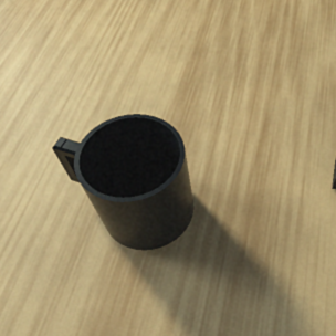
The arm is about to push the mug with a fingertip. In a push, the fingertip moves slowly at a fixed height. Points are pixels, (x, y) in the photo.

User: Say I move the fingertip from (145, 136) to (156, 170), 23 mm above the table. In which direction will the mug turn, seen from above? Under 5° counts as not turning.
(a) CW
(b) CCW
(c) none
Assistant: a
